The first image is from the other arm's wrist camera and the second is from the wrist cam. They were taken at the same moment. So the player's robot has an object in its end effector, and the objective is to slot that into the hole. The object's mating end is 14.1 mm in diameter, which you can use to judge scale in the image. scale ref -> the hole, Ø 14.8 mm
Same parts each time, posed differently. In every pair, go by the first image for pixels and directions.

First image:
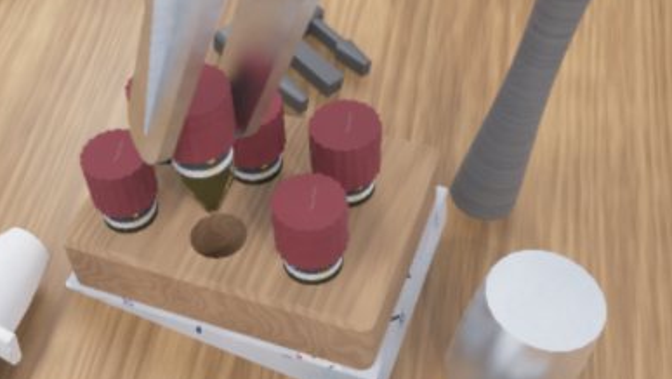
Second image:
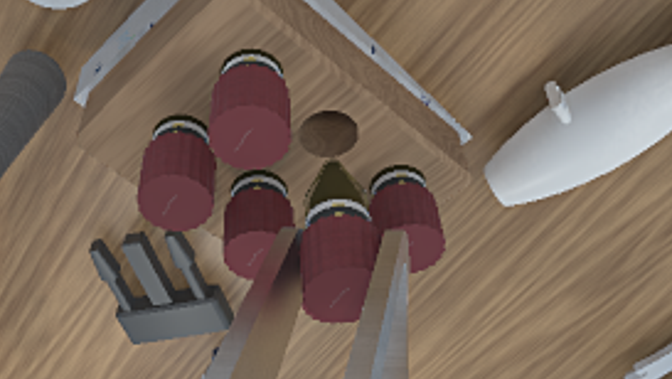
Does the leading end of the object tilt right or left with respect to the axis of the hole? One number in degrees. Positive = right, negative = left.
0
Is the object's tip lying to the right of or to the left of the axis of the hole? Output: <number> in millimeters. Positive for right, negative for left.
-0.2
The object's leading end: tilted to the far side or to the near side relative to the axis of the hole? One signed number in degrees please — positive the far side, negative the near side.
0
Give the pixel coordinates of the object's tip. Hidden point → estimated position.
[212, 208]
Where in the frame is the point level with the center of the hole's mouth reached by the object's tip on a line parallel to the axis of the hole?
[217, 235]

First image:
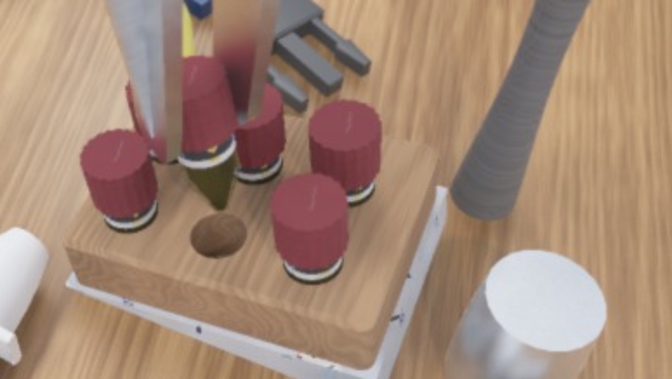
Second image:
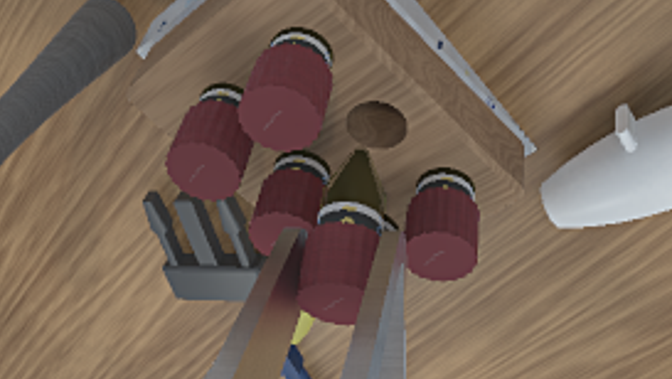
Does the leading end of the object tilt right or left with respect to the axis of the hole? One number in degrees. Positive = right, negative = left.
3
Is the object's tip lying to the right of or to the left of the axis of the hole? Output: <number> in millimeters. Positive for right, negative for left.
2.0
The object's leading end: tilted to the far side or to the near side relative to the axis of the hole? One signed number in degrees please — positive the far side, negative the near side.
-8
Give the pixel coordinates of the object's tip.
[221, 208]
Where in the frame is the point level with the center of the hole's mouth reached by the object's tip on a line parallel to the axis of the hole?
[224, 227]

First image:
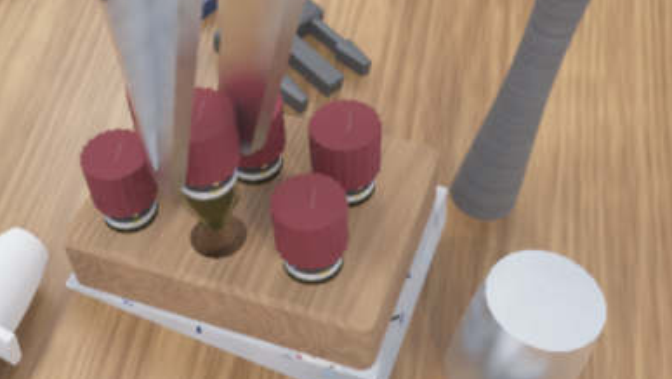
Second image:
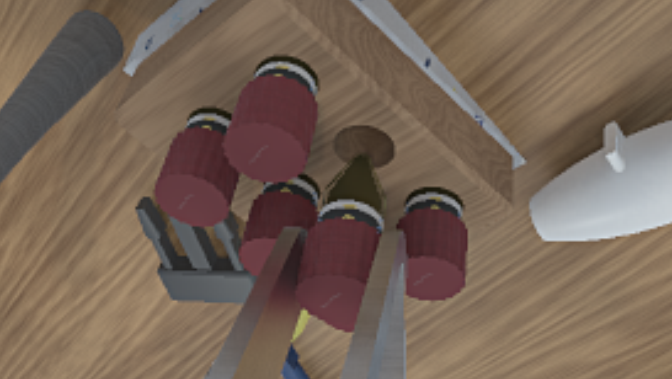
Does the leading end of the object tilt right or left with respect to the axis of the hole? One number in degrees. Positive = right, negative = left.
0
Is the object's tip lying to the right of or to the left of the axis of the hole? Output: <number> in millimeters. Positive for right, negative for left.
0.0
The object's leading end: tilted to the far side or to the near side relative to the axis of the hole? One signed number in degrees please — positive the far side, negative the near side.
0
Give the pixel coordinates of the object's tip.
[216, 227]
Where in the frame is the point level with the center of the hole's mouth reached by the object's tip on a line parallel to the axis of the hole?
[218, 235]

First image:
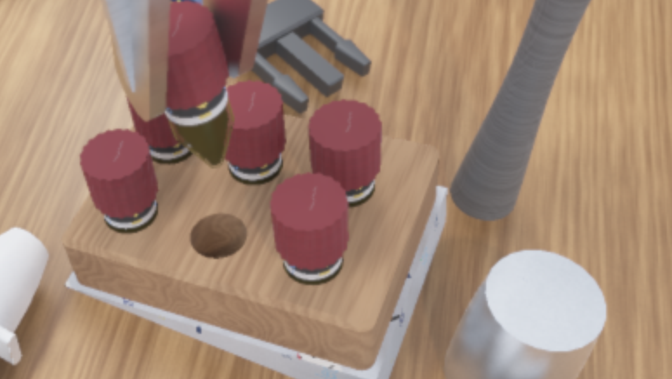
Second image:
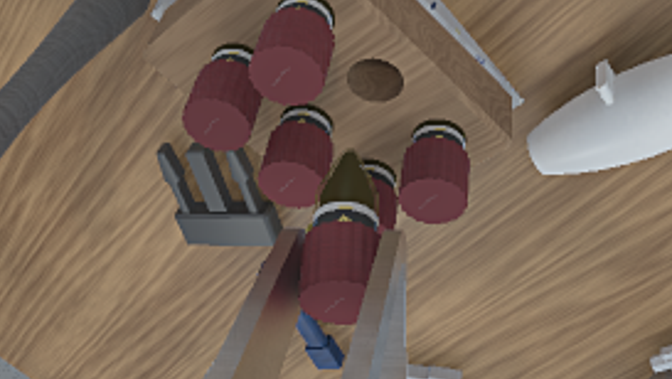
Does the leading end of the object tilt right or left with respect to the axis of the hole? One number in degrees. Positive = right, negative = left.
6
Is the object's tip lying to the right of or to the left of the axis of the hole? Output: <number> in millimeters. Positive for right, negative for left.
2.6
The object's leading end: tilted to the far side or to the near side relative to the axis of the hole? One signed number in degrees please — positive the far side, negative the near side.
-2
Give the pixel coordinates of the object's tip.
[216, 162]
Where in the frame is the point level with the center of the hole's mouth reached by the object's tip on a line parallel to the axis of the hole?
[229, 236]

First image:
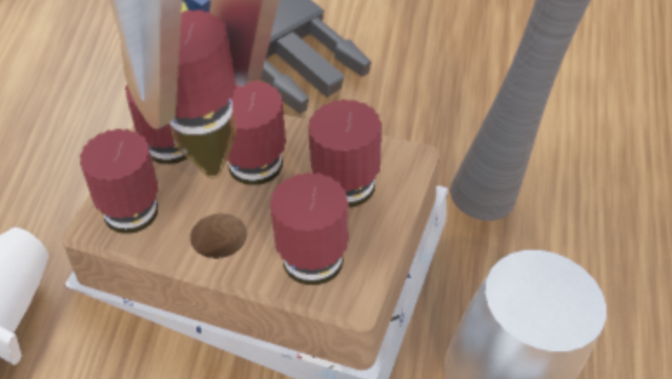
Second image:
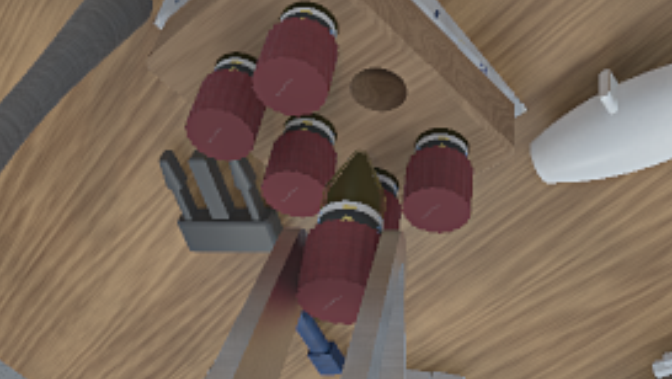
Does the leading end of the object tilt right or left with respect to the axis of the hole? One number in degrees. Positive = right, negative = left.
1
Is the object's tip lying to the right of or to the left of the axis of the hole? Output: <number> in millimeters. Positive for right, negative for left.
1.6
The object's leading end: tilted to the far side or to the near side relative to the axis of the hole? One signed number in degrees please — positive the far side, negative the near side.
-2
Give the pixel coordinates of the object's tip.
[213, 173]
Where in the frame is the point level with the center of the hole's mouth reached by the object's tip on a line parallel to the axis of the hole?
[226, 242]

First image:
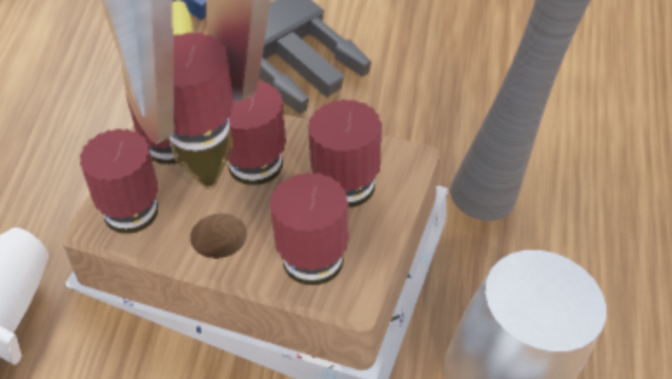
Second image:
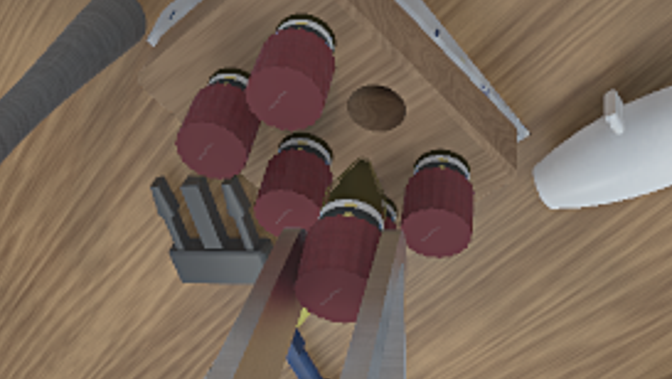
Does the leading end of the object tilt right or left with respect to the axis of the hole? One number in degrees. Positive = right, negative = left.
0
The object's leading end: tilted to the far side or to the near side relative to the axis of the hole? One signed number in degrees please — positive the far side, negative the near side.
0
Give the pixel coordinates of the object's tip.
[209, 184]
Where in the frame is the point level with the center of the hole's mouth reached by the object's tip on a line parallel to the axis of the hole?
[217, 228]
